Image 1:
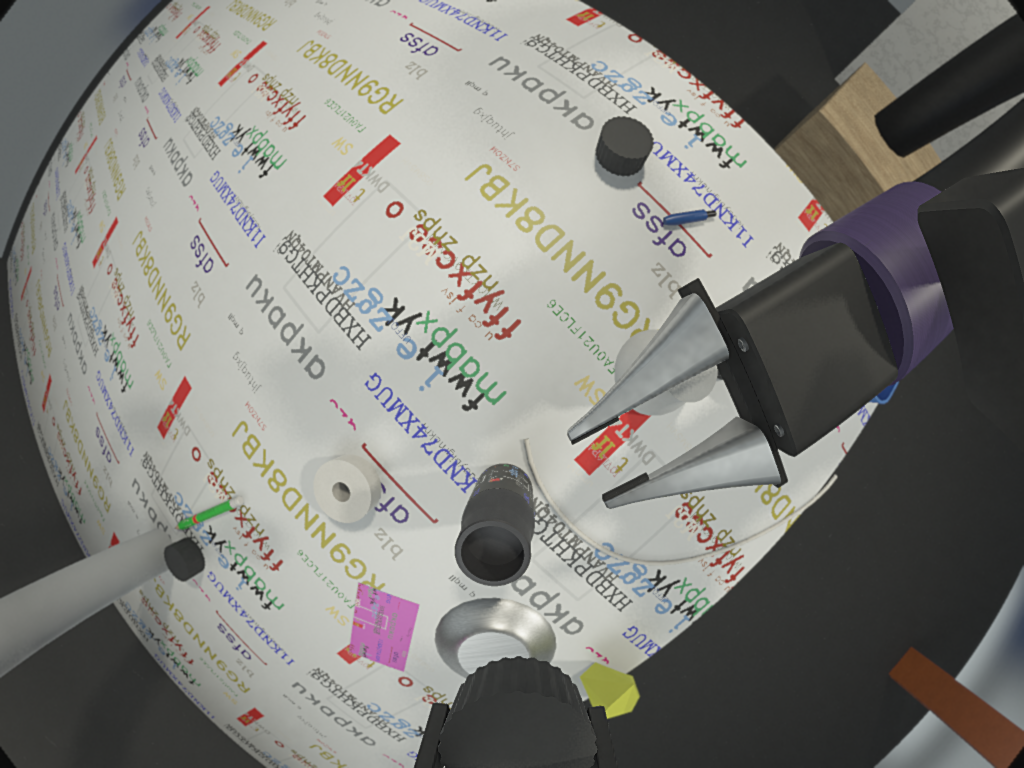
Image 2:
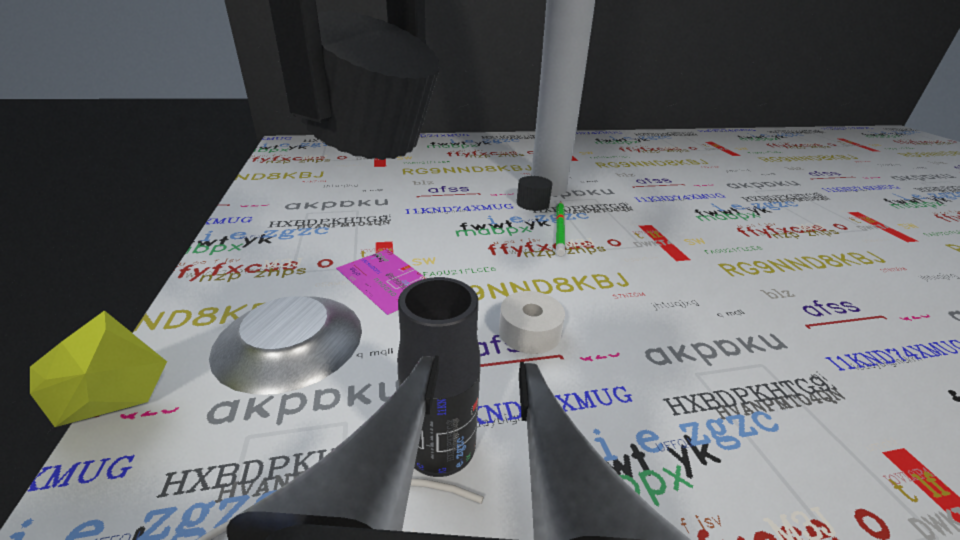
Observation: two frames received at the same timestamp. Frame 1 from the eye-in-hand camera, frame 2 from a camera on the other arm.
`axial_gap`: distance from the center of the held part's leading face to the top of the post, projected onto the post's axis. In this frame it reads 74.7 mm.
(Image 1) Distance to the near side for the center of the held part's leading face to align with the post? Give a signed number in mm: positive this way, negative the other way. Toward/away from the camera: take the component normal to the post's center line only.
21.2
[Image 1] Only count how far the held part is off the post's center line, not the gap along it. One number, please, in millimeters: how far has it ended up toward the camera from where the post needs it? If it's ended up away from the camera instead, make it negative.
-21.2 mm
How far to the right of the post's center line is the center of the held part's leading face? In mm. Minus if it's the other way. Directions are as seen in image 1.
15.2
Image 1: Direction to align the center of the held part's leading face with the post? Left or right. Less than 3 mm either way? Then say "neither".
Left
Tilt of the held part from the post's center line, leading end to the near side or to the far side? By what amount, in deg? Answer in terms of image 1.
22° to the far side
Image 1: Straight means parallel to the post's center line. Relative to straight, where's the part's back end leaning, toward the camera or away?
It's leaning toward the camera.
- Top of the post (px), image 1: (492, 554)
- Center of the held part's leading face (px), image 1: (518, 710)
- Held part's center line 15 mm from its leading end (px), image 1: (517, 731)
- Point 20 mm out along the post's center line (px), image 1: (488, 575)
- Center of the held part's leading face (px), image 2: (361, 123)
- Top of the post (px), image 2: (438, 298)
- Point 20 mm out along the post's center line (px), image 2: (438, 260)
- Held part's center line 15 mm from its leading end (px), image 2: (369, 83)
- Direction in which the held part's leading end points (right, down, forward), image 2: [-0.35, 0.65, 0.67]
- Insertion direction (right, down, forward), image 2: [-0.04, 0.83, 0.55]
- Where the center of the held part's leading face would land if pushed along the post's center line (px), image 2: (379, 296)
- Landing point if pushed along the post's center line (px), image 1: (521, 595)
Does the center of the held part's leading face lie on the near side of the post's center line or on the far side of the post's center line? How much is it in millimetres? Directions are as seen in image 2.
4.8 mm to the far side
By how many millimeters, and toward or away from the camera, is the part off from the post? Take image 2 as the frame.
4.8 mm away from the camera.
